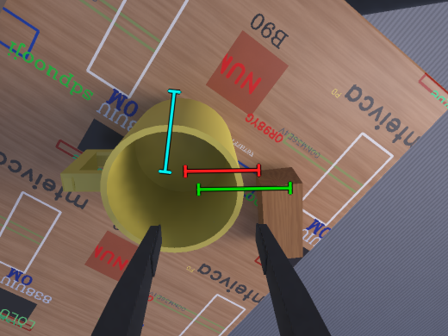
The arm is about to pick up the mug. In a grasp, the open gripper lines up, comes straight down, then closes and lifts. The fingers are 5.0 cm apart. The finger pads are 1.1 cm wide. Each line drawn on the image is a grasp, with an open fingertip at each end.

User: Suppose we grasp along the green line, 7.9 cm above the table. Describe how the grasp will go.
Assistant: The fingers miss it, and close on air.
